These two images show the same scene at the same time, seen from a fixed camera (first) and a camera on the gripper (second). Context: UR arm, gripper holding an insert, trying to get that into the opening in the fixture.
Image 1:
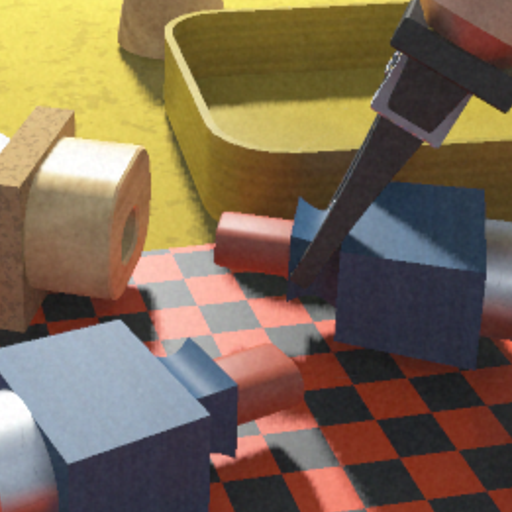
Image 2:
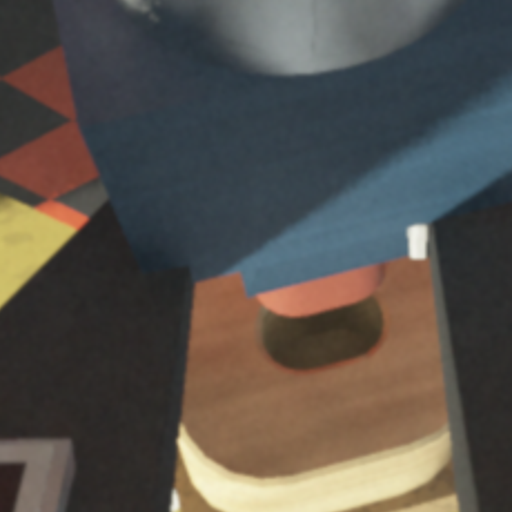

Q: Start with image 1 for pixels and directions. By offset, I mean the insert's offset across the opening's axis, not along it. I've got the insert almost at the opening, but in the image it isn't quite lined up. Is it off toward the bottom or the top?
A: top
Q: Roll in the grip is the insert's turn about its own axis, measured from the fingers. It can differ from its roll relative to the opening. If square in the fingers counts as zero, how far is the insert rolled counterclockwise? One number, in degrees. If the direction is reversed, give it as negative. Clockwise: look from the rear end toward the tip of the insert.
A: 15
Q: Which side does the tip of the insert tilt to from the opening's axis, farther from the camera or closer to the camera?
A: Closer
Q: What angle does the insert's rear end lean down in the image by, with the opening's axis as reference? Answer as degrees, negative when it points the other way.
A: 1
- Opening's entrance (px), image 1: [130, 234]
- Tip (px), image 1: [219, 237]
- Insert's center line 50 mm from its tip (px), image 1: [443, 270]
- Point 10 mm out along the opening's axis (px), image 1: [172, 240]
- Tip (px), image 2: [319, 270]
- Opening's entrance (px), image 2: [322, 323]
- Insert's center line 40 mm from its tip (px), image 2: [309, 70]
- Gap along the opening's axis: 20.9 mm
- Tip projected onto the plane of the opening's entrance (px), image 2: [318, 338]
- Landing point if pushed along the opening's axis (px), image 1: [131, 225]
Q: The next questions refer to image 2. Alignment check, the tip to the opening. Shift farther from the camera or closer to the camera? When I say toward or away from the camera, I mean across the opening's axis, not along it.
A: Farther
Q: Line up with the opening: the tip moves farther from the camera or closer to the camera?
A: Farther
